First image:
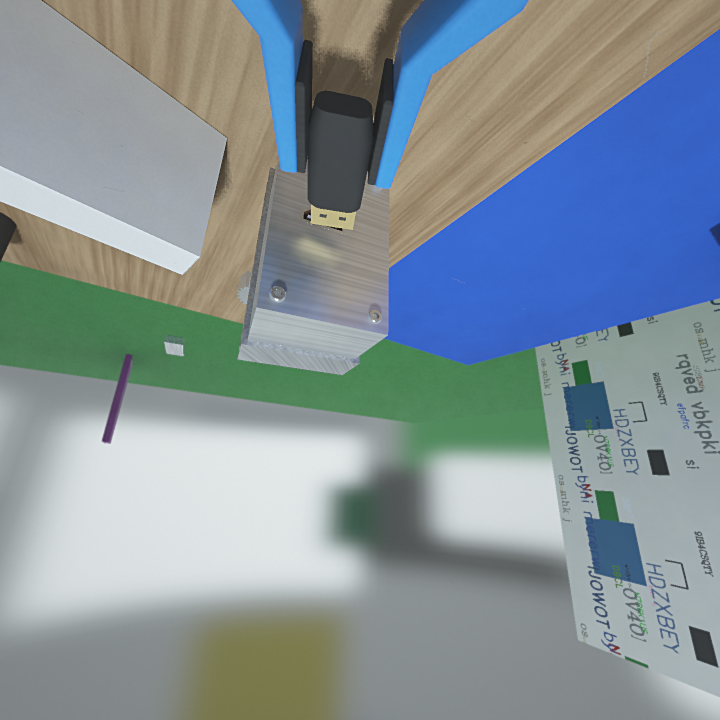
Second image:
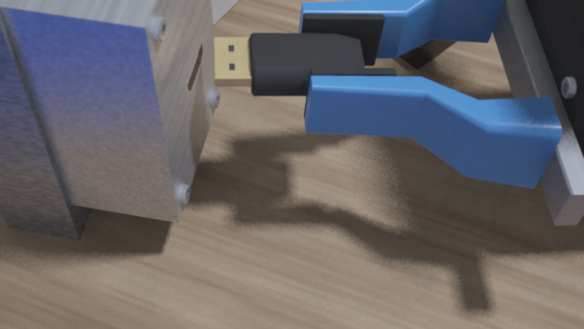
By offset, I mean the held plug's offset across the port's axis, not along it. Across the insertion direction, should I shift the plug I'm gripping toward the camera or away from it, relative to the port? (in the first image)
I should shift it away from the camera.
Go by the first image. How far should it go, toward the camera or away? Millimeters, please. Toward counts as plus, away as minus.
-4 mm
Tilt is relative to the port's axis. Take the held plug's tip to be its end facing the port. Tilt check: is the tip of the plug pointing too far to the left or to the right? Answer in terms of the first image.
right
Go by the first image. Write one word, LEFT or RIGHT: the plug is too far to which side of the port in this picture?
RIGHT
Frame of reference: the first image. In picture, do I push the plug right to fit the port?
No
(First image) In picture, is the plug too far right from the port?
Yes
